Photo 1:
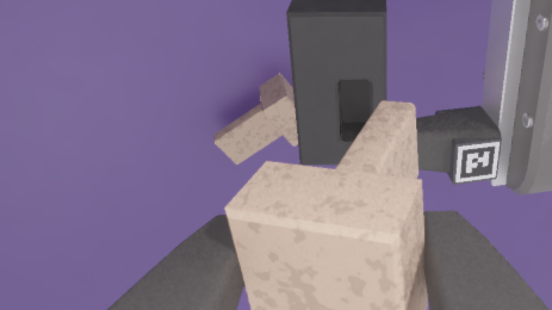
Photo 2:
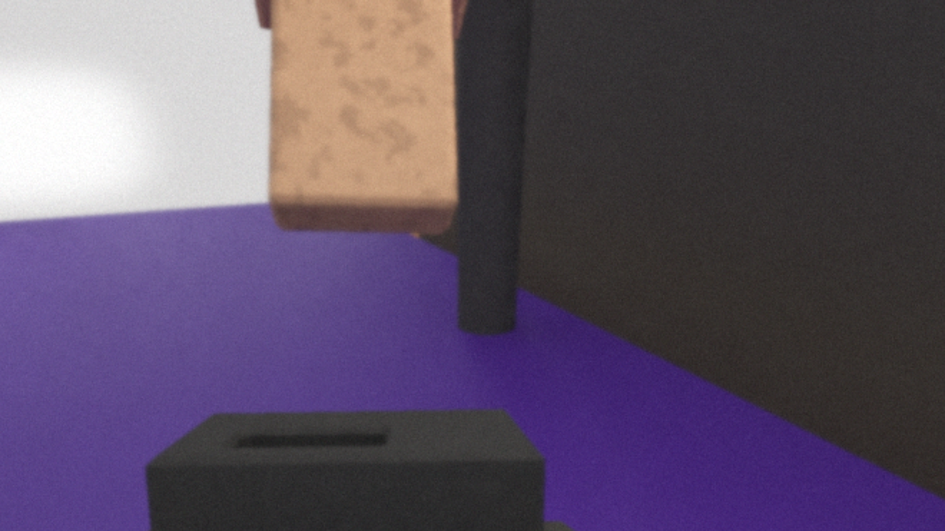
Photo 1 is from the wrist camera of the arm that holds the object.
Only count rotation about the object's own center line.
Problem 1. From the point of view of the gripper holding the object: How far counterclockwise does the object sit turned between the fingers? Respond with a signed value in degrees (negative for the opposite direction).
4
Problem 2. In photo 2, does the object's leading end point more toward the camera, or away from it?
Toward
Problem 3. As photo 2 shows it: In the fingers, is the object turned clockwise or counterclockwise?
Clockwise
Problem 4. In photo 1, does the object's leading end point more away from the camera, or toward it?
Away
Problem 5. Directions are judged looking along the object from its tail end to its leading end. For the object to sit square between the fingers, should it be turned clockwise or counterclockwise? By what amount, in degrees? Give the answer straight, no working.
Clockwise, 4°
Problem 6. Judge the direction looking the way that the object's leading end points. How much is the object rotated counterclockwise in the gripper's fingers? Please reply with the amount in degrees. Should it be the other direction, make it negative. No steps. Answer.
4
